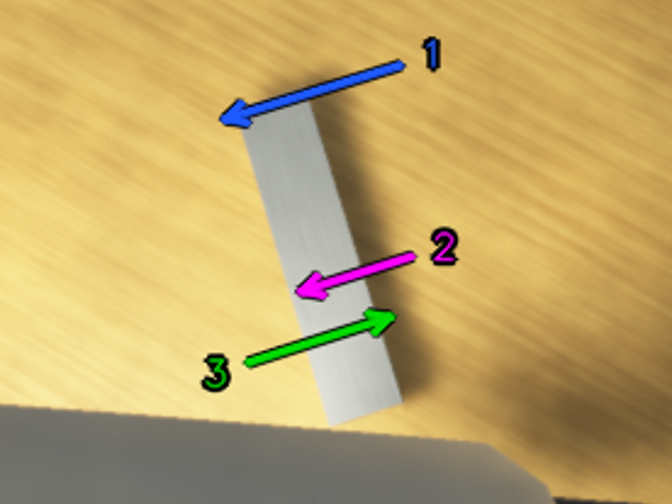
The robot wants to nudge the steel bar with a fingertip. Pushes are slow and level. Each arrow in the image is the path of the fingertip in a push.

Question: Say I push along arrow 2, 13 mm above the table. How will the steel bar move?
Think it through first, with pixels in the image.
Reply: The push goes from (411, 256) to (301, 291).
In the image, it goes mostly left.
The center of mass is at (319, 257).
The push's line passes below the center of mass.
Pushing left, below the center of mass, turns it clockwise.
Answer: It slides, and turns clockwise by about 30° (seen from above).
